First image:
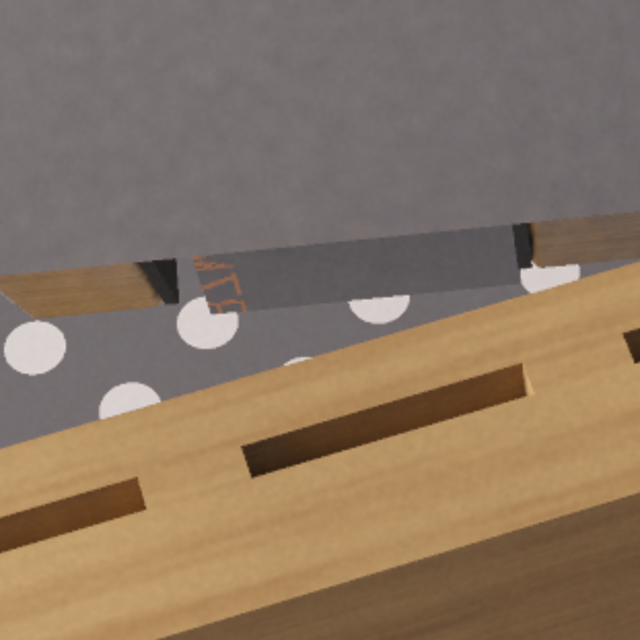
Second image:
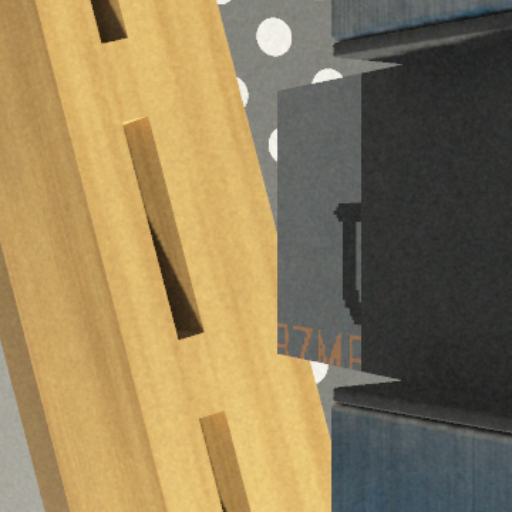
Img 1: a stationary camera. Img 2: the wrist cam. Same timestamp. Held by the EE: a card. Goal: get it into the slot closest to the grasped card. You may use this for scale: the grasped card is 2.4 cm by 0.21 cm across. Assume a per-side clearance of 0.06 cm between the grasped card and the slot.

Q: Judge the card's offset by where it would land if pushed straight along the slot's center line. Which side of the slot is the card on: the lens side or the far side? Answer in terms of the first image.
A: the lens side

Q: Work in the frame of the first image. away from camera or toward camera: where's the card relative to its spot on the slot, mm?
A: toward camera, 2 mm

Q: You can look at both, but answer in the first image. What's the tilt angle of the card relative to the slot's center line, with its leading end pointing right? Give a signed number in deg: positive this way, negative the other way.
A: 3

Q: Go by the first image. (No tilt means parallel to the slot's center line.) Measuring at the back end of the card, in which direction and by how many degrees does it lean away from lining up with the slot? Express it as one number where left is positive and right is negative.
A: +3°

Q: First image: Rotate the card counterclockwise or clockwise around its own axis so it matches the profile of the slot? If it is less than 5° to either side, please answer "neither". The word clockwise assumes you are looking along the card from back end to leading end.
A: counterclockwise

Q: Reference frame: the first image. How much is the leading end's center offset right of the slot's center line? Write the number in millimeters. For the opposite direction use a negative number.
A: -1

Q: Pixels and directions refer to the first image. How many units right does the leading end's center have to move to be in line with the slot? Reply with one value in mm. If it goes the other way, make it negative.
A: 1
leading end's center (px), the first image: [365, 288]
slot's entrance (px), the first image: [388, 420]
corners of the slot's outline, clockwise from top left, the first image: [240, 446], [522, 362], [534, 394], [251, 478]
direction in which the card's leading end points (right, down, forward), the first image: [0.07, 0.41, 0.91]
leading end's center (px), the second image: [286, 222]
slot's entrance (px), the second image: [163, 227]
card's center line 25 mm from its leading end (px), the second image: [484, 222]
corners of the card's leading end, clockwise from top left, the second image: [275, 91], [296, 91], [296, 352], [275, 353]
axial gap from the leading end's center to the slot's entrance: 23 mm
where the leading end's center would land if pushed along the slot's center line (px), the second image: [176, 233]
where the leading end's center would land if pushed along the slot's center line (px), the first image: [381, 436]

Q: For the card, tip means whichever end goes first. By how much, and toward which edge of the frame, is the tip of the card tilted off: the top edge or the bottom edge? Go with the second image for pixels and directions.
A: 3° toward the top edge

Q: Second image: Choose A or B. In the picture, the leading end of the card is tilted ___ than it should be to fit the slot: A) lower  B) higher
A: B

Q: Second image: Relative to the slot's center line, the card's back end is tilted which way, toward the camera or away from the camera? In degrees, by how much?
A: away, 1°

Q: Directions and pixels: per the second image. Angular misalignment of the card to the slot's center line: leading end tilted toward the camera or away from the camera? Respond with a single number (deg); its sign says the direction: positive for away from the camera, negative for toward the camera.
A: -1
